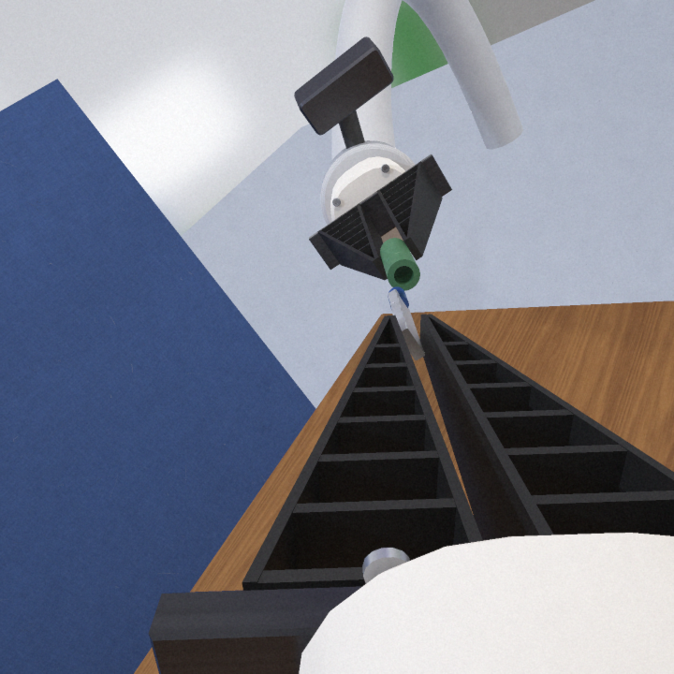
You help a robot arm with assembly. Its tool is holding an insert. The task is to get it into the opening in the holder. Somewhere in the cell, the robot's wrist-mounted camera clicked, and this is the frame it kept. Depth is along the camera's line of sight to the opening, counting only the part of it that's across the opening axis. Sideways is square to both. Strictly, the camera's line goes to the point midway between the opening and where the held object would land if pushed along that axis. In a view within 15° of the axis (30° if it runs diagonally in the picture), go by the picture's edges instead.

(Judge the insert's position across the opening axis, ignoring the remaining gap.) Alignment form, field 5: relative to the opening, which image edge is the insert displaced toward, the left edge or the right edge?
Left edge
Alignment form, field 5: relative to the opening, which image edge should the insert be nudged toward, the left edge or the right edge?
Right edge
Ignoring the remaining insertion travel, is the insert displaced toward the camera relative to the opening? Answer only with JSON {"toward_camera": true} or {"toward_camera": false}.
{"toward_camera": false}
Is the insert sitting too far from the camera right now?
Yes
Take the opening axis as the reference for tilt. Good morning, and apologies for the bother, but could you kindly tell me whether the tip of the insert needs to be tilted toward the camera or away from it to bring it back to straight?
Toward
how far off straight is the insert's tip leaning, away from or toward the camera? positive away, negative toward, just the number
+3°
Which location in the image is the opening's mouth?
(403, 275)
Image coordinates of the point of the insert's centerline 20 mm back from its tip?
(401, 312)
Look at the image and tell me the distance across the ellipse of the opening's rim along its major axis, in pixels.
20
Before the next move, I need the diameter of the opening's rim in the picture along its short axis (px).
19
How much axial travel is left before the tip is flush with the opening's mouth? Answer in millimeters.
5.0 mm
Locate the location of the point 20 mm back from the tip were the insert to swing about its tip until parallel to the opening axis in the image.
(403, 314)
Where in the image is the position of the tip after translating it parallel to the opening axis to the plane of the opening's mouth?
(395, 290)
